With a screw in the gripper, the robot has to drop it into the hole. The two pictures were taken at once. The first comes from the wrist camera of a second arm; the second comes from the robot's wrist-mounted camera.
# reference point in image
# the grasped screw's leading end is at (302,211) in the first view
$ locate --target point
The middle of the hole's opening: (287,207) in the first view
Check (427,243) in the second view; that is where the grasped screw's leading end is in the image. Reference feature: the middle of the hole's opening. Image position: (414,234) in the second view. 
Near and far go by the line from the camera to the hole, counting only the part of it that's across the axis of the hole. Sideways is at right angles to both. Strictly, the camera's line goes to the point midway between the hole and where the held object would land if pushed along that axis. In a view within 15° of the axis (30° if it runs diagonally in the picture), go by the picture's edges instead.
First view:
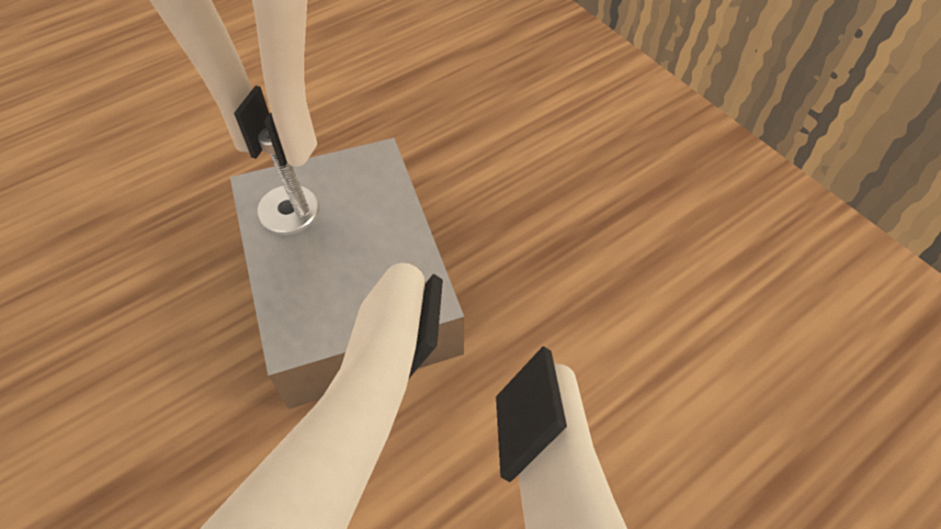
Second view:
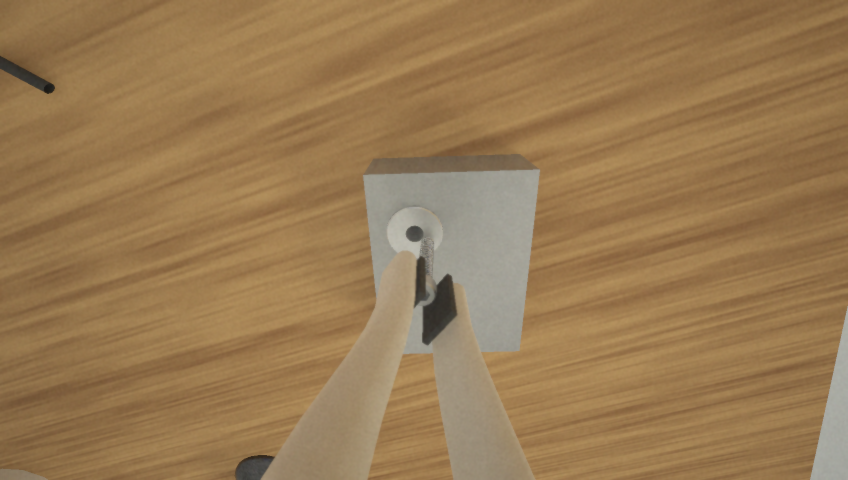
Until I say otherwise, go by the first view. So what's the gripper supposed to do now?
Tilt the screw's back end 3° right and 3° to the near side, pivoting on its tip. Shift the screw 0.44 cm left and 0.40 cm to the far side. Then push it straight in.
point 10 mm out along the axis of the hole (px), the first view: (280,187)
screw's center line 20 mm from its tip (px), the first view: (285,170)
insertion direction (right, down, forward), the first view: [-0.01, 0.55, 0.83]
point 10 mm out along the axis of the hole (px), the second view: (413,246)
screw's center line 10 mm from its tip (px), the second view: (426,255)
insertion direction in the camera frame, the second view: [0.00, -0.42, 0.91]
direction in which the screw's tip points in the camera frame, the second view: [0.05, -0.39, 0.92]
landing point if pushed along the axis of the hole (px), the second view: (427,242)
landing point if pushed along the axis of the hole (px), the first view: (302,211)
